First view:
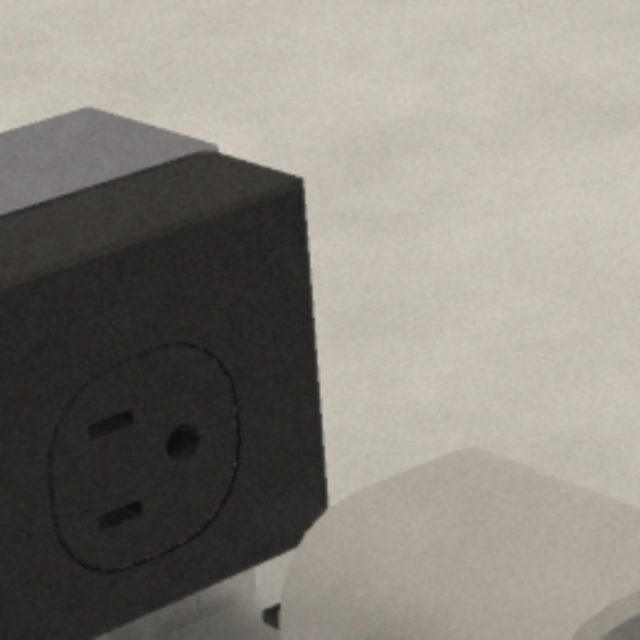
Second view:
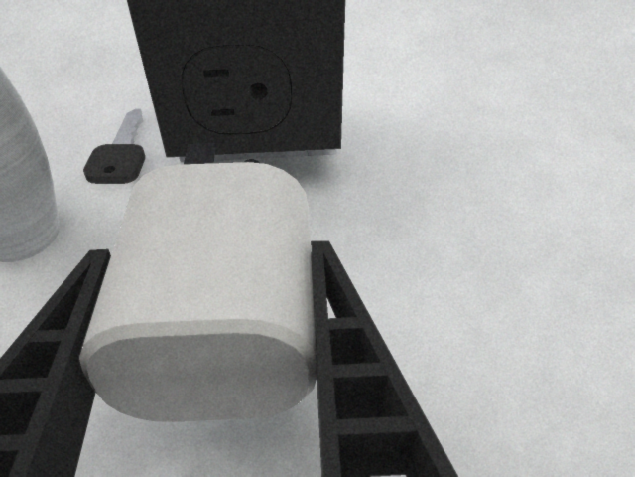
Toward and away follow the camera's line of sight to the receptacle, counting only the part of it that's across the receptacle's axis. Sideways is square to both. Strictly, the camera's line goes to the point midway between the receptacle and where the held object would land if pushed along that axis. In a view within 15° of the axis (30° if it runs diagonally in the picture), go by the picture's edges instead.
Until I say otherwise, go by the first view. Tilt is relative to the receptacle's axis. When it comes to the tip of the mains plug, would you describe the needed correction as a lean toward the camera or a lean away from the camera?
Toward
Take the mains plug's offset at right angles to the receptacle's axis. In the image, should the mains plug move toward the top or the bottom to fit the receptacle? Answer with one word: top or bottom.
top
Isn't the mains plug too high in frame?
No
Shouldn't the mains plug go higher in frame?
Yes
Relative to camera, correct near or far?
Far
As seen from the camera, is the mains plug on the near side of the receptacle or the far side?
near
